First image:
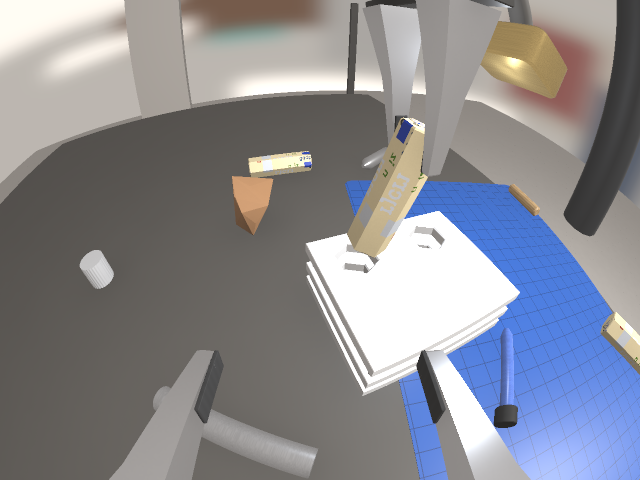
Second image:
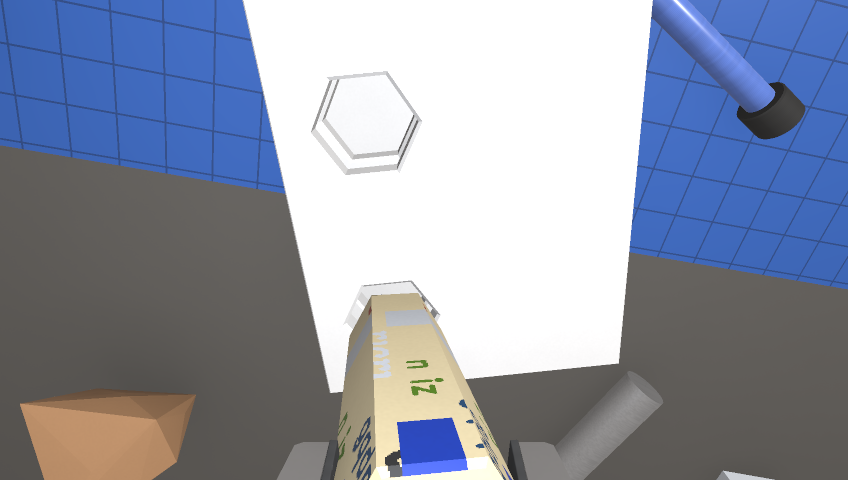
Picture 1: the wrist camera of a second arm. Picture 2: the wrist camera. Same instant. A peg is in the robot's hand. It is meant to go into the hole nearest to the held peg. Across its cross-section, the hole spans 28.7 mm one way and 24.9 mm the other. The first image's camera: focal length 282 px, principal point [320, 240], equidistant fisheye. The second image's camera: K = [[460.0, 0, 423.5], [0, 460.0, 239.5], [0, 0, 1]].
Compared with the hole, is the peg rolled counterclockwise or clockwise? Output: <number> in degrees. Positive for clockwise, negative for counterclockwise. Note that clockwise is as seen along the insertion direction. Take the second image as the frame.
5
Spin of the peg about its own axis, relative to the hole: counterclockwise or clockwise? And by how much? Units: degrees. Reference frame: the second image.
Clockwise, 5°
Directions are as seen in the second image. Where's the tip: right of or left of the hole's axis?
Right
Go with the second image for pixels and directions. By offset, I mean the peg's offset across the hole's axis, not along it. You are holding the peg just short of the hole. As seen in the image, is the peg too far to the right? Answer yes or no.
Yes
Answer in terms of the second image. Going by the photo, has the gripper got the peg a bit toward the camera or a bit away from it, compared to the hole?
A bit toward the camera, 4 mm.
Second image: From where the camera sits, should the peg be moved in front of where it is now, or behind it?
behind
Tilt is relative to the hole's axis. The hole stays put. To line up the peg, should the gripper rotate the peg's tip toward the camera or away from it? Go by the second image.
Rotate the tip 16° toward the camera.
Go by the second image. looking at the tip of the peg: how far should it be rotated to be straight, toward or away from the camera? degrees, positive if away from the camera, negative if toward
-16°
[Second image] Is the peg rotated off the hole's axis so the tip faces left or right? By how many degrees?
Left, 4°
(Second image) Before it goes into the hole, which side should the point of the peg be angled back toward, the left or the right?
It should be angled back toward the right.
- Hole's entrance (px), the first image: [356, 257]
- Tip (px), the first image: [365, 243]
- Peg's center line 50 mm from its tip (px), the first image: [401, 175]
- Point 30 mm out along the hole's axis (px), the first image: [361, 220]
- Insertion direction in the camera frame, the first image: [-0.01, 0.75, 0.66]
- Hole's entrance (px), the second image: [391, 320]
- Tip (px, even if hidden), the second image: [395, 331]
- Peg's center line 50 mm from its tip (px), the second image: [412, 424]
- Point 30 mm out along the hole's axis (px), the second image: [389, 385]
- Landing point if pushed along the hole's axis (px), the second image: [396, 308]
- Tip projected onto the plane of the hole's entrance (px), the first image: [363, 257]
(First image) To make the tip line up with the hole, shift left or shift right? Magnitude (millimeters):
Left, 4 mm
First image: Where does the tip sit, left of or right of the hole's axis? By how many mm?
Right, 4 mm
